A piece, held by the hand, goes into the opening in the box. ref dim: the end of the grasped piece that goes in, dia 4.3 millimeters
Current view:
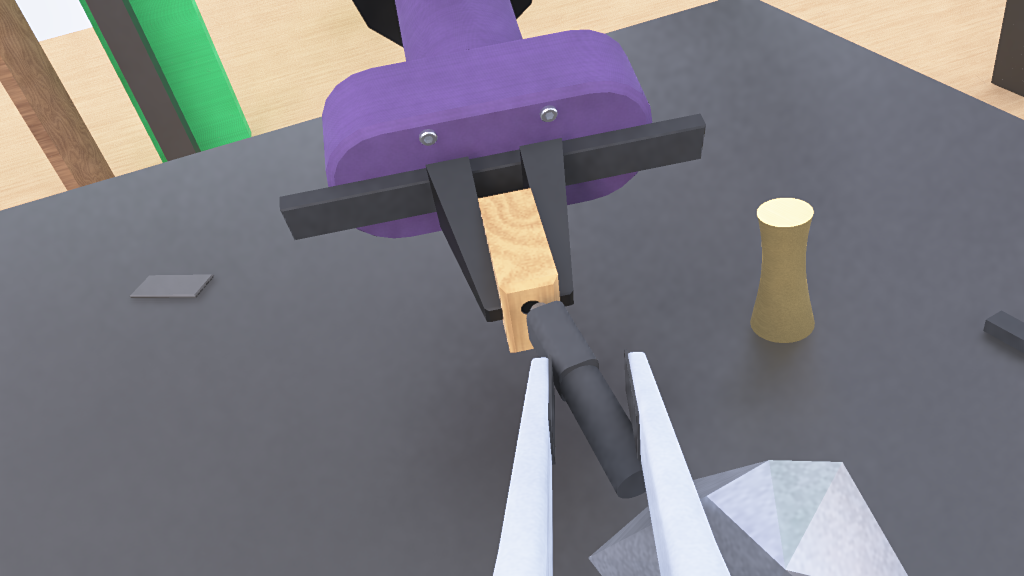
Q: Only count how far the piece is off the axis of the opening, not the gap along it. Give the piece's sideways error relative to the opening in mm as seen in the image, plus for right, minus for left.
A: +1.6 mm
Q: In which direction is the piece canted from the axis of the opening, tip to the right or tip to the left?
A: left
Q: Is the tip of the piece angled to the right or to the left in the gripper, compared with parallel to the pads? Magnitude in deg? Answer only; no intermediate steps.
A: left, 21.8°
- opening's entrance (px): [531, 307]
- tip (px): [538, 308]
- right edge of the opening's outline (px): [540, 305]
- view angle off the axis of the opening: 48.8°
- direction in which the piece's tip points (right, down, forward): [-0.36, -0.65, 0.67]
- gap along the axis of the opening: 1.7 mm
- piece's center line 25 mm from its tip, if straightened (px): [561, 391]
